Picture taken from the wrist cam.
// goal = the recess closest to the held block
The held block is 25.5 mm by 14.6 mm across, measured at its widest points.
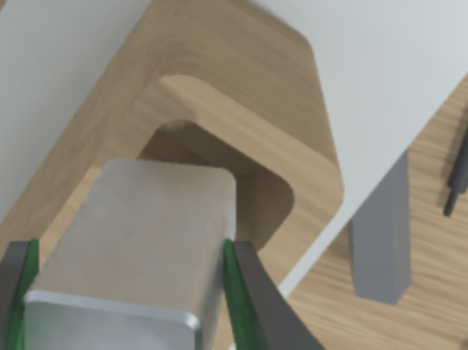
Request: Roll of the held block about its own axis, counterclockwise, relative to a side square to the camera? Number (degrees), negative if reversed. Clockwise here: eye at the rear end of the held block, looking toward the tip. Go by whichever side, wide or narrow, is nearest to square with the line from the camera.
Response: 20

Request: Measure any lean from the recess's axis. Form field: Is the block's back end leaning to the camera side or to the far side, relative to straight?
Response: The back end leans 11° to the camera side.

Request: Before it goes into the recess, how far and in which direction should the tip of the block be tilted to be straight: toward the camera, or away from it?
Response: 11° toward the camera

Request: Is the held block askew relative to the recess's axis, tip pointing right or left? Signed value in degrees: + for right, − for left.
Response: 7

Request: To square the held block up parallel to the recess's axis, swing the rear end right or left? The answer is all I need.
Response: Right

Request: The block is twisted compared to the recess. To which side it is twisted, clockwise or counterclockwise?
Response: Counterclockwise

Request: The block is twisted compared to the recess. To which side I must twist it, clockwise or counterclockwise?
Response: Clockwise

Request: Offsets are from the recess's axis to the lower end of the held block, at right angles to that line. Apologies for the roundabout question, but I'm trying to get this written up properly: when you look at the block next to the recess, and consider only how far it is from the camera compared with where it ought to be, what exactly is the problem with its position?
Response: It's too close to the camera

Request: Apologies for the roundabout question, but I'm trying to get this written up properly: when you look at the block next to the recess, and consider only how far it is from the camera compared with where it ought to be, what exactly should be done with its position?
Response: Move it farther from the camera

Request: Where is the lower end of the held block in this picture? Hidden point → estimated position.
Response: (169, 199)

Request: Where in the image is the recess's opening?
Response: (210, 188)

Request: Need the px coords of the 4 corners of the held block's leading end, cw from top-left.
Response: (110, 159), (231, 172), (230, 239), (109, 225)

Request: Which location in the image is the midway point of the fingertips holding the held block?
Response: (130, 259)

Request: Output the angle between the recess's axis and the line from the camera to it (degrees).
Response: 35

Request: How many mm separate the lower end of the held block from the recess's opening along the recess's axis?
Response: 10.7 mm

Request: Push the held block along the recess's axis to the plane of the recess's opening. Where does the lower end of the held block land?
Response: (172, 165)

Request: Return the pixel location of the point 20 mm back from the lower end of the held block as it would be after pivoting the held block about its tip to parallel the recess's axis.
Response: (162, 275)
